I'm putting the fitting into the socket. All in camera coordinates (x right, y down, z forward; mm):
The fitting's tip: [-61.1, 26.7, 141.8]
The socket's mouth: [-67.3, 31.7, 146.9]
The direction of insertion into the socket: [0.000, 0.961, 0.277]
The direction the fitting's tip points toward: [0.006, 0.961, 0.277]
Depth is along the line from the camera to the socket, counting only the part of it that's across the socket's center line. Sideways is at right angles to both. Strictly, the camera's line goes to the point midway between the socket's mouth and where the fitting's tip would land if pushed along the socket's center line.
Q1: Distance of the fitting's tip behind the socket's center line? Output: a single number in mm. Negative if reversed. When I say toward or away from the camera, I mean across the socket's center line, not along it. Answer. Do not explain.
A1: -5.9

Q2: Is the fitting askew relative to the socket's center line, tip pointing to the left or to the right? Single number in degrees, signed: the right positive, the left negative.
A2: 0

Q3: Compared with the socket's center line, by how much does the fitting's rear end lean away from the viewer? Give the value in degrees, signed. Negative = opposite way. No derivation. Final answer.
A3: 0

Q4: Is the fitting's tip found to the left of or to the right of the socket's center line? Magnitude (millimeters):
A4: 4.0 mm right
